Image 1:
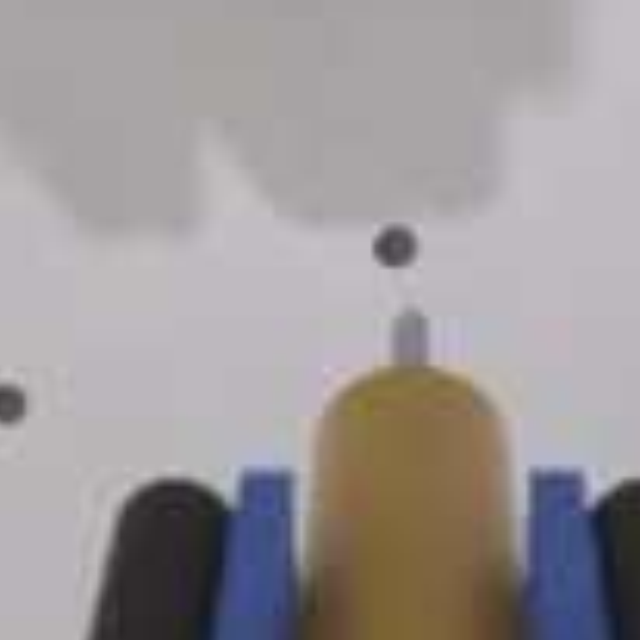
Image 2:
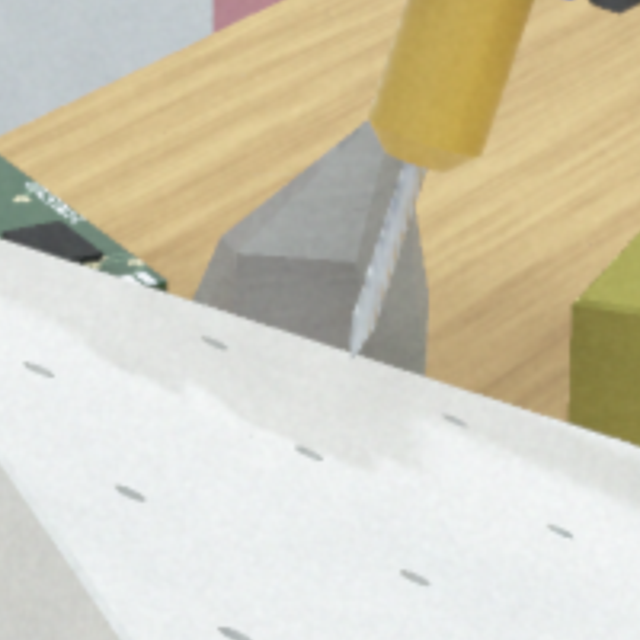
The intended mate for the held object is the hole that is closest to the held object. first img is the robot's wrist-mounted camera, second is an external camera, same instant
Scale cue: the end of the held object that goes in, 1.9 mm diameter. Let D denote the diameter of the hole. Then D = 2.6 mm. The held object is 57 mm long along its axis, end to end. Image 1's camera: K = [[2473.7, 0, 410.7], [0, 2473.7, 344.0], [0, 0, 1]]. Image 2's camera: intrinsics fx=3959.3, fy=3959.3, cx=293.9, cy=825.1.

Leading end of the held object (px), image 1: (411, 308)
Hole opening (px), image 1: (396, 247)
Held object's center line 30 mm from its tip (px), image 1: (411, 577)
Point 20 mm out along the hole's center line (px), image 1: (433, 406)
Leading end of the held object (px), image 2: (351, 359)
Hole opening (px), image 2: (308, 453)
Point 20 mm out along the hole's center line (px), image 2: (411, 223)
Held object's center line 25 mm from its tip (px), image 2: (453, 51)
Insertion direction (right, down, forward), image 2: [-0.40, 0.86, 0.32]
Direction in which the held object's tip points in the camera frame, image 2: [-0.31, 0.90, 0.30]
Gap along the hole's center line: 8.3 mm
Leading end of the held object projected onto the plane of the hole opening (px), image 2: (309, 453)
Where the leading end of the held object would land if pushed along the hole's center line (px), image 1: (396, 247)

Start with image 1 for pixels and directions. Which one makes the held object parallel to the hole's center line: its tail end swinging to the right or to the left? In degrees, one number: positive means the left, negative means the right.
-5

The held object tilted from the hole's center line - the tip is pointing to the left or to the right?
Right

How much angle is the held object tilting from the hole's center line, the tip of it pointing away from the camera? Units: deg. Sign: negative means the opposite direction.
3

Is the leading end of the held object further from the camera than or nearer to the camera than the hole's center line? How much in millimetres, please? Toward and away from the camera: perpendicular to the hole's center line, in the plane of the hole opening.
0.0 mm

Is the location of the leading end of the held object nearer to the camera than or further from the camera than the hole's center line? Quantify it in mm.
0.0 mm

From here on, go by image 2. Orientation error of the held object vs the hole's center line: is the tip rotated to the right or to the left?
Right

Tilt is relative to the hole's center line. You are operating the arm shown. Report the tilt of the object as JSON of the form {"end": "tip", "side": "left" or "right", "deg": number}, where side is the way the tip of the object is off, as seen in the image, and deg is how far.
{"end": "tip", "side": "right", "deg": 6}
